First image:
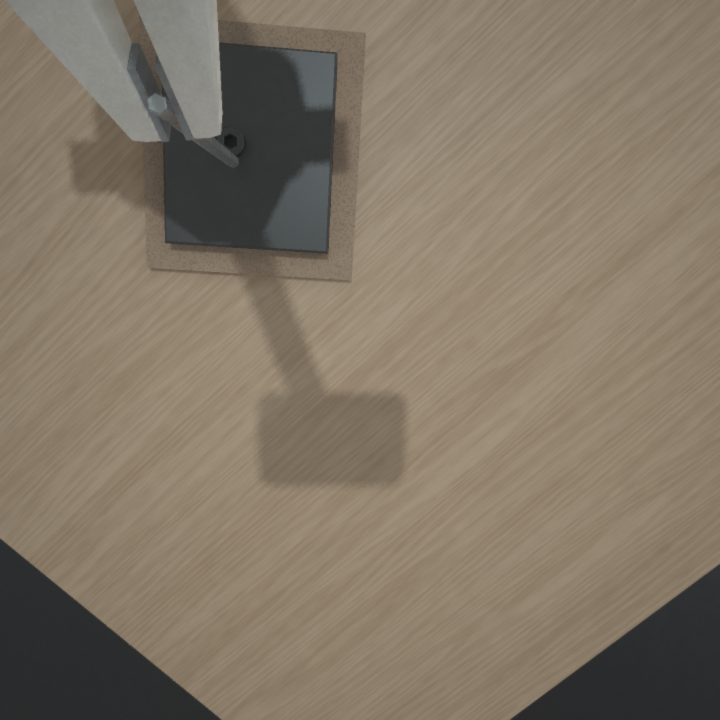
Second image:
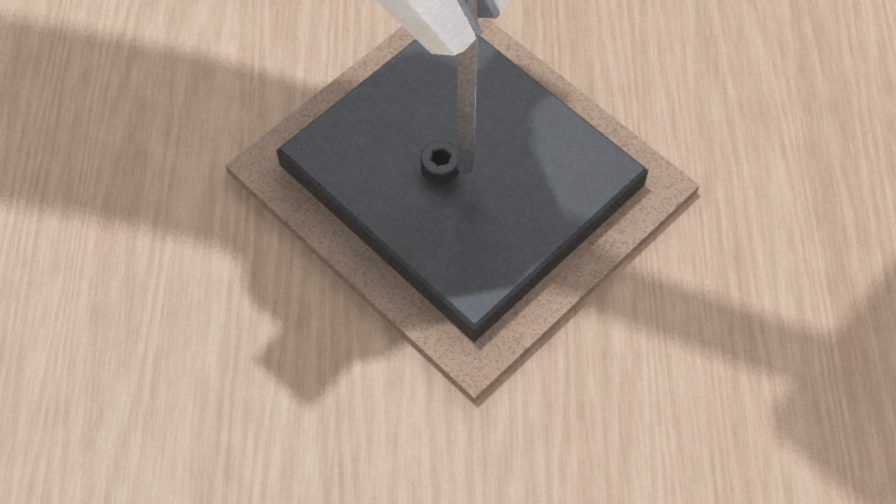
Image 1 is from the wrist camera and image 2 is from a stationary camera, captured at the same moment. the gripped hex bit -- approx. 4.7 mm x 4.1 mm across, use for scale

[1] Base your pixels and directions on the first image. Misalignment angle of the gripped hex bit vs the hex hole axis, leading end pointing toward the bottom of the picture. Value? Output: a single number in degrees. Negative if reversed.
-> -1
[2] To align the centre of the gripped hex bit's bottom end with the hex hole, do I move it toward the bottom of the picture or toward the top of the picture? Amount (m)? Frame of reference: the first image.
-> Up, 0.008 m
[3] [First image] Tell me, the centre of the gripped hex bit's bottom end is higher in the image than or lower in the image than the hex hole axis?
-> Lower
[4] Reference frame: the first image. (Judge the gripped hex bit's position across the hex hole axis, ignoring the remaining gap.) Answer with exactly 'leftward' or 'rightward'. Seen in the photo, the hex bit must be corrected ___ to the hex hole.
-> leftward
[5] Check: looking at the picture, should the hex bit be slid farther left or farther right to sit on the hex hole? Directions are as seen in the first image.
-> Farther left
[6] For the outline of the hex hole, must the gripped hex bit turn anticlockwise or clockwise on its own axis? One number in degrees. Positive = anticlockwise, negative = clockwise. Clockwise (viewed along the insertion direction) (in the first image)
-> -7
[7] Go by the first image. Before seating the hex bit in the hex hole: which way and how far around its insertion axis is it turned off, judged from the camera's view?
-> counterclockwise 7°
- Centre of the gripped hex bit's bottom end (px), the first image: (233, 162)
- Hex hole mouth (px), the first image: (230, 140)
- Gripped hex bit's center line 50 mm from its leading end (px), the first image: (192, 130)
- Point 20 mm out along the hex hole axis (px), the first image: (216, 127)
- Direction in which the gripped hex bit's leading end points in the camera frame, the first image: [-0.03, -0.22, 0.97]
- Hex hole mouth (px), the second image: (440, 156)
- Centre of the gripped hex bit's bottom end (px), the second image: (465, 167)
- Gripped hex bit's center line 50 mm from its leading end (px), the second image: (467, 53)
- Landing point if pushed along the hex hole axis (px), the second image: (465, 170)
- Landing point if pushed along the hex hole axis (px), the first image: (234, 162)
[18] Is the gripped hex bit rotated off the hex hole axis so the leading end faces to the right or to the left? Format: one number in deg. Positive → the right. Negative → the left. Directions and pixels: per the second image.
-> 0
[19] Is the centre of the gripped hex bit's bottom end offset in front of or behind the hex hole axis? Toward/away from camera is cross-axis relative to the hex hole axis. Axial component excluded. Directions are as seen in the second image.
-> In front
